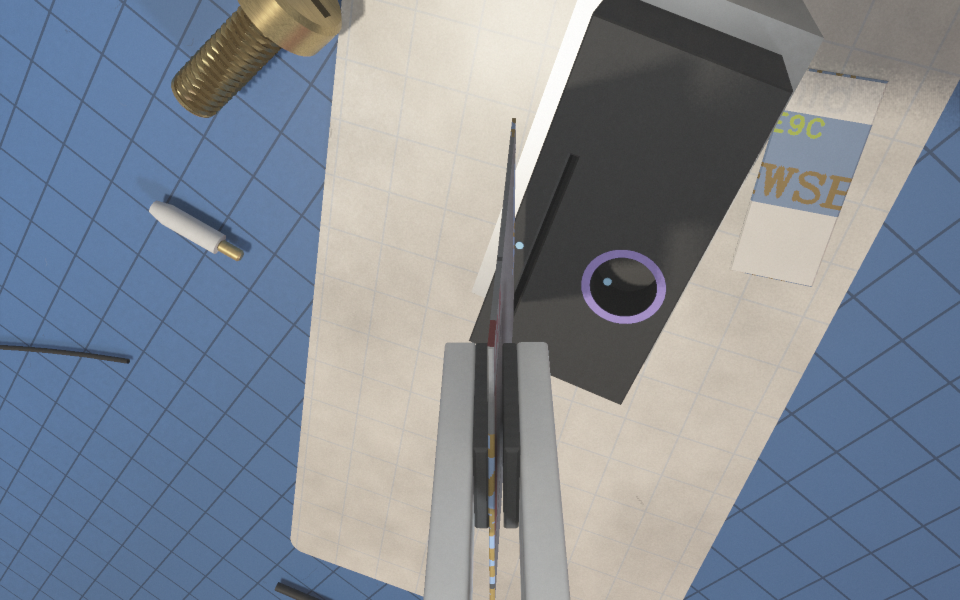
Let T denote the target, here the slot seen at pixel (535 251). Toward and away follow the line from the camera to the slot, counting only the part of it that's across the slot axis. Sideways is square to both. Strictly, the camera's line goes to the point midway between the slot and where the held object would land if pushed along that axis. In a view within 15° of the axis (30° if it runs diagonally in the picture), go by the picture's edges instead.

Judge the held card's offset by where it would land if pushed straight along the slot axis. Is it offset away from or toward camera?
Toward

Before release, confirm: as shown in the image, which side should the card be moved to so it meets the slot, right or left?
Right

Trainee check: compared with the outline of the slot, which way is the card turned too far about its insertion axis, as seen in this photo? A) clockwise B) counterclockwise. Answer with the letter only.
B

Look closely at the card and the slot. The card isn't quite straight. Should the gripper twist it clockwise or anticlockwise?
clockwise

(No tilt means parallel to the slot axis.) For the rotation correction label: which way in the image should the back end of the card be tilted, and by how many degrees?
Left, 11°

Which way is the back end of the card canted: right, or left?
It's canted right.
